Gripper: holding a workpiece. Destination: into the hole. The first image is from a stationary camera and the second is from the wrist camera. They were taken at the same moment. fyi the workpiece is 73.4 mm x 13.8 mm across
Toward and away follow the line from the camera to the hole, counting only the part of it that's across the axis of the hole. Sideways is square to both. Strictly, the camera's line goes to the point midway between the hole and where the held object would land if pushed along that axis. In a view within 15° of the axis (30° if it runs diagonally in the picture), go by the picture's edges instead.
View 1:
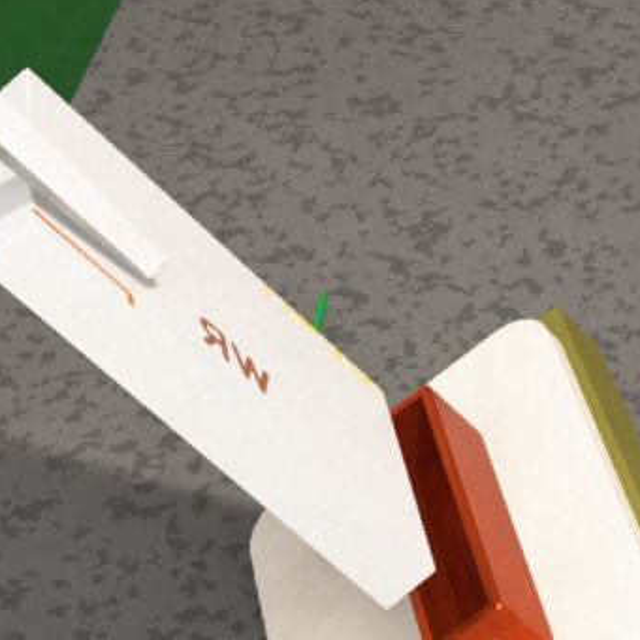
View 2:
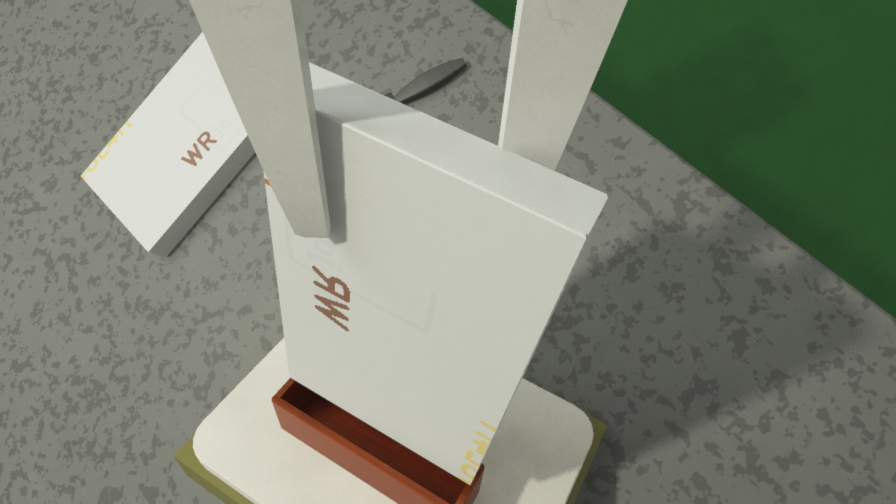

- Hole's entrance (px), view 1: (427, 512)
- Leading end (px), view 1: (385, 494)
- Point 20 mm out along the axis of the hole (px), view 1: (373, 465)
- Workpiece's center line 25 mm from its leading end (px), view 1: (313, 430)
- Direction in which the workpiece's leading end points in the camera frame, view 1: [0.63, 0.63, 0.45]
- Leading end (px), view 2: (386, 413)
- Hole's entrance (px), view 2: (374, 431)
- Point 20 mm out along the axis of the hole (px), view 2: (371, 403)
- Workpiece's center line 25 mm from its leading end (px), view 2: (391, 377)
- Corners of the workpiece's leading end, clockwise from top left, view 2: (313, 349), (487, 450), (469, 485), (289, 377)
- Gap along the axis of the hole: 9 mm
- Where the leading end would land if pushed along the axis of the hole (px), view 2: (387, 425)
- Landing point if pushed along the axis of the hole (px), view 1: (410, 515)
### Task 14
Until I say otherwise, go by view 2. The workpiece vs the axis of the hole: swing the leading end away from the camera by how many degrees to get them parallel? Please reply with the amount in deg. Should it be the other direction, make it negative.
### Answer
-2
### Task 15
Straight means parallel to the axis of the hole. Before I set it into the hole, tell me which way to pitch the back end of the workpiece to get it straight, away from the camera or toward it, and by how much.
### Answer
Away from the camera by 2°
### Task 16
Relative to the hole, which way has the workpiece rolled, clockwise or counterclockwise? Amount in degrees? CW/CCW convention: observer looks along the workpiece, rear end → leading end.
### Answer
2° counterclockwise
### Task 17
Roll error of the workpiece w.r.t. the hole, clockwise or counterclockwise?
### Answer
Counterclockwise
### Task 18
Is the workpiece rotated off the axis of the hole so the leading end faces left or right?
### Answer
Left
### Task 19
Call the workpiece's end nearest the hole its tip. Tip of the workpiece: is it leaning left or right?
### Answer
Left.
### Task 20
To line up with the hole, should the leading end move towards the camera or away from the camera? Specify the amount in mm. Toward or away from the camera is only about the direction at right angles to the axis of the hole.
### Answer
2 mm towards
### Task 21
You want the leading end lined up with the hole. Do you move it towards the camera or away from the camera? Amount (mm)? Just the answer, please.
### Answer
2 mm towards
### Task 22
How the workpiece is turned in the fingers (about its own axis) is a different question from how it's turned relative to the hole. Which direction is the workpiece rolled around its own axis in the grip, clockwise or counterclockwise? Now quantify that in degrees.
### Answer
28° clockwise
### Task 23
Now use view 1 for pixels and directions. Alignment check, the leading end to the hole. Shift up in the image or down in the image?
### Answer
Up
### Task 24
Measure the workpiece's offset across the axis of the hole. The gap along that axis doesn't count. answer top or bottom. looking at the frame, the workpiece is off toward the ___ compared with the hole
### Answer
bottom
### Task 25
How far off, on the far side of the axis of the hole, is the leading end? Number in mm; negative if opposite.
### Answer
4
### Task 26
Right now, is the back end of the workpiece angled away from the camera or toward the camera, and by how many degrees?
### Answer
Away from the camera, 6 degrees
